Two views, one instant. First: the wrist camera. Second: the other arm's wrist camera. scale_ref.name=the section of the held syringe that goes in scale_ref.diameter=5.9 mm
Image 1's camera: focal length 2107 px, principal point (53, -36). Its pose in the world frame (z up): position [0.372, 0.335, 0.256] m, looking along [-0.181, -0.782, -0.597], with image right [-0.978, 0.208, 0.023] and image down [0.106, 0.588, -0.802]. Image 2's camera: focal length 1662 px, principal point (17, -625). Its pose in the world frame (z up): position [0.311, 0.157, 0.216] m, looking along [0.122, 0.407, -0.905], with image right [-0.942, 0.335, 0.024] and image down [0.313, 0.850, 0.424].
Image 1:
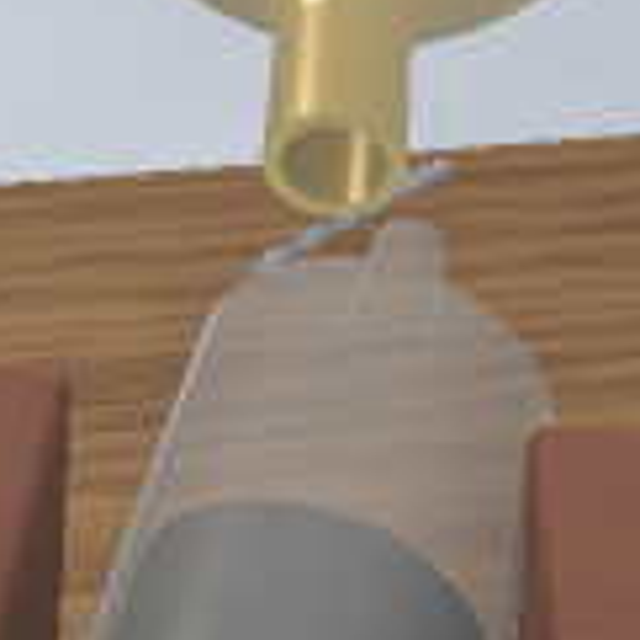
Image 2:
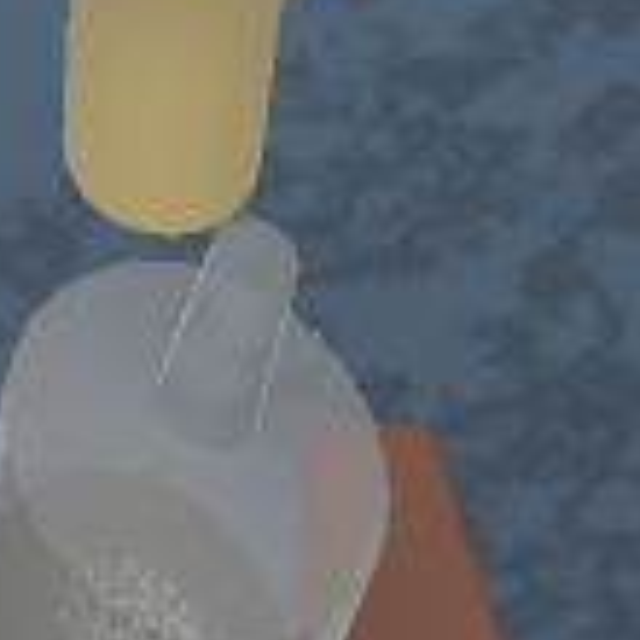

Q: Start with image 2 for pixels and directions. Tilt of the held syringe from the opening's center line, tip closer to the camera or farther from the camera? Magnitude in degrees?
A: farther, 6.2 deg

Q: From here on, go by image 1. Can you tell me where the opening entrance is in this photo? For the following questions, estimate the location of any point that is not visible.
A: (334, 165)

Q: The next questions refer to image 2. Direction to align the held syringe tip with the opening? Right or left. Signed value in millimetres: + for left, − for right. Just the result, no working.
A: 5.6

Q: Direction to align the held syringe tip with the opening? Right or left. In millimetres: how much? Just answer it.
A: left, 5.6 mm

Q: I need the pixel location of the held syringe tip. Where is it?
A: (256, 255)

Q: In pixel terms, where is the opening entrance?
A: (161, 143)

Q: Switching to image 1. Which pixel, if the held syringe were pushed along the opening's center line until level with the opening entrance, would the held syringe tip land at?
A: (413, 165)

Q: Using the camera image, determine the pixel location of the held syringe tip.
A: (410, 245)

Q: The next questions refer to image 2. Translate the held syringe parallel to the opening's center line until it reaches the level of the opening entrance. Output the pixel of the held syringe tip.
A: (269, 158)

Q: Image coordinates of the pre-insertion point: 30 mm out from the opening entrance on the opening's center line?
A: (131, 476)

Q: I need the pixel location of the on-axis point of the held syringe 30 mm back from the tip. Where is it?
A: (140, 599)

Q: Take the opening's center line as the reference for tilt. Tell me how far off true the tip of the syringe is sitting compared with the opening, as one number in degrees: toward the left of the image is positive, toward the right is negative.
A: -8.1°
